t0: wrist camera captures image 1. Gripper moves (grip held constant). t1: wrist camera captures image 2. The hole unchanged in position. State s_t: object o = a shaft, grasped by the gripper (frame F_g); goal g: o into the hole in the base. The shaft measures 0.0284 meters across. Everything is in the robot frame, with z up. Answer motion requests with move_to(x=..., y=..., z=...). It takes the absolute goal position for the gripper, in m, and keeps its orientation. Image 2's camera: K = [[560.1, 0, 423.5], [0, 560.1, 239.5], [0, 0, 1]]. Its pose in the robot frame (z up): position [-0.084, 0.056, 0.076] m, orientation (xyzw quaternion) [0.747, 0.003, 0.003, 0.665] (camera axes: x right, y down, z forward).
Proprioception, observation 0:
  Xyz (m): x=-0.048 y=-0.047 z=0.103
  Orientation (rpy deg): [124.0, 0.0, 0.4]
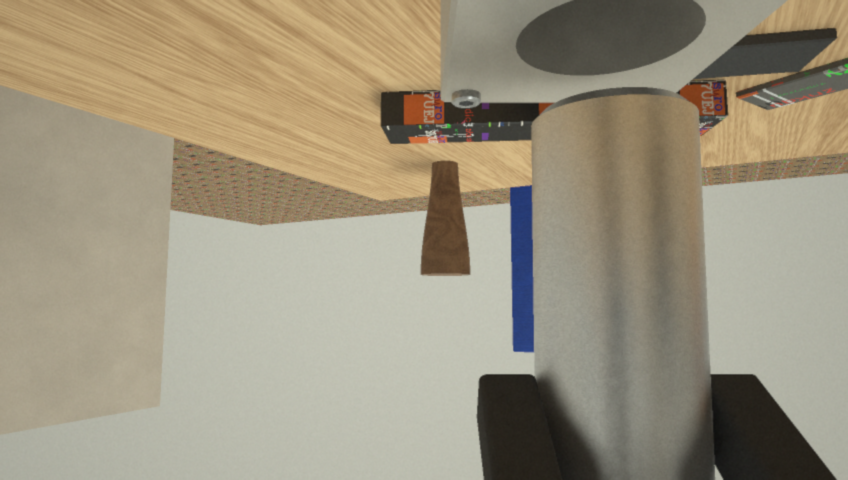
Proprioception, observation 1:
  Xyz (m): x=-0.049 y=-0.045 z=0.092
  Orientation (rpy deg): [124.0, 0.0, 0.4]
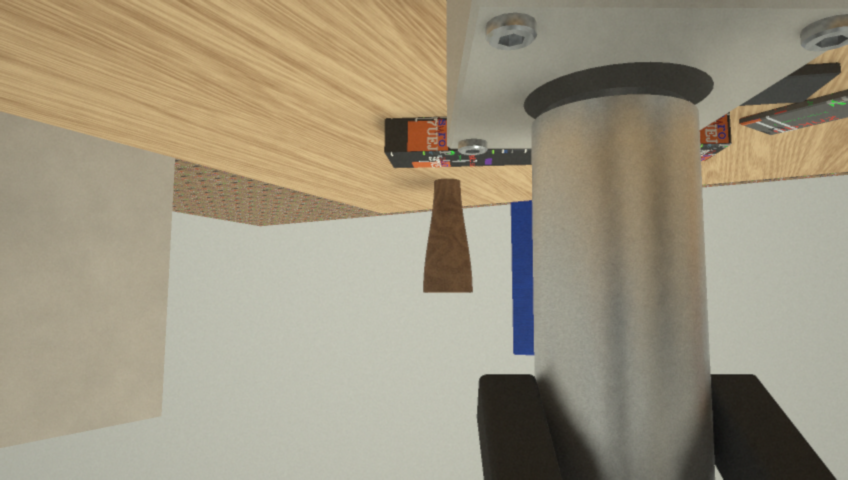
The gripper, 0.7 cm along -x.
move_to(x=-0.056, y=-0.045, z=0.092)
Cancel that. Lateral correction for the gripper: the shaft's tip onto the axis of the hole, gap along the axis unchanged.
move_to(x=-0.049, y=-0.043, z=0.092)
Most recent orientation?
[124.0, 0.0, 0.4]
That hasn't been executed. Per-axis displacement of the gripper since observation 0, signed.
x=-0.001 y=0.002 z=-0.011
